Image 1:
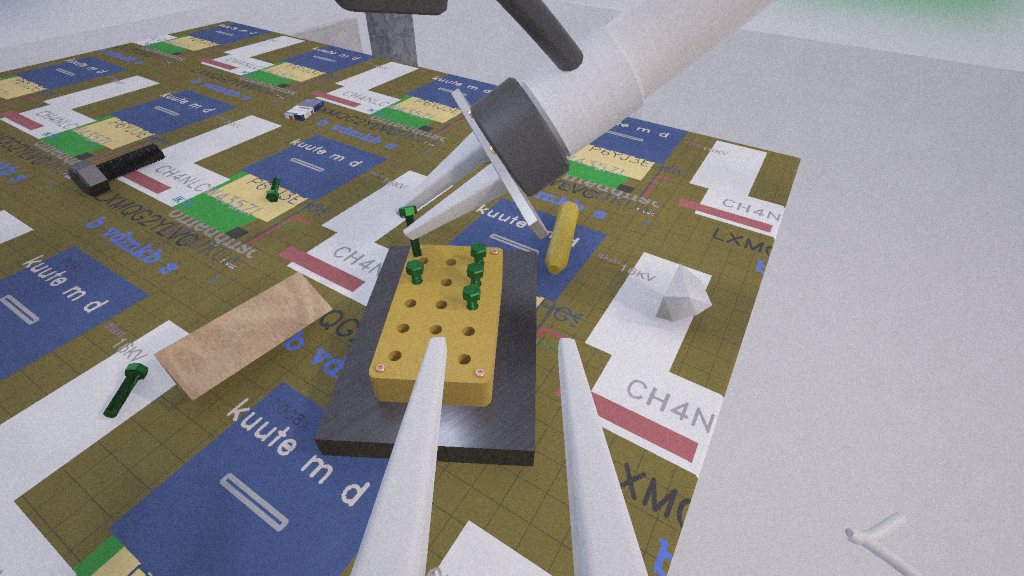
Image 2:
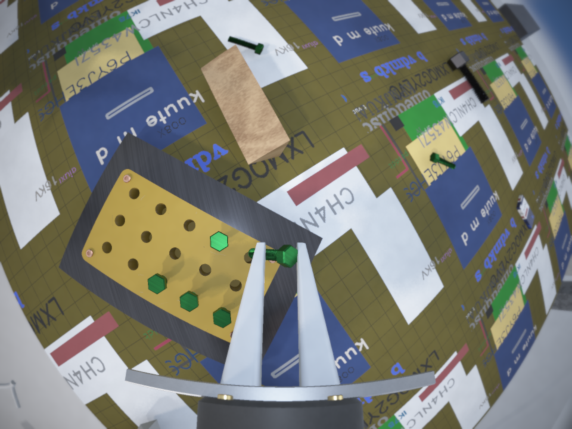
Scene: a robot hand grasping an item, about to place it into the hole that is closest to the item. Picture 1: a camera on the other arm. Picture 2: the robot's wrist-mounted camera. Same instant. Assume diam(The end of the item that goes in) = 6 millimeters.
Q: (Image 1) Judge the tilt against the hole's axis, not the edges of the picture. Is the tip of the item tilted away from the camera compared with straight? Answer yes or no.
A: no

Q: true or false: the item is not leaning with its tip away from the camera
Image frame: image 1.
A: true
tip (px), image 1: (417, 256)
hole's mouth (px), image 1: (423, 260)
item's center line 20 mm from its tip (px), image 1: (410, 224)
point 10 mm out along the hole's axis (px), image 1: (421, 248)
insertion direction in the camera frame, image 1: [-0.02, 0.74, 0.67]
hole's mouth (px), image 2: (249, 257)
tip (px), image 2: (252, 253)
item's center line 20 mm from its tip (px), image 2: (276, 255)
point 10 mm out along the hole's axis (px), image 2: (251, 258)
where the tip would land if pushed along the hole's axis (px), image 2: (251, 253)
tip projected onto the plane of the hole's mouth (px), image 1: (418, 261)

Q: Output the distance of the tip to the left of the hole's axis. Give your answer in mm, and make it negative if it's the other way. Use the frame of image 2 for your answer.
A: -1.0
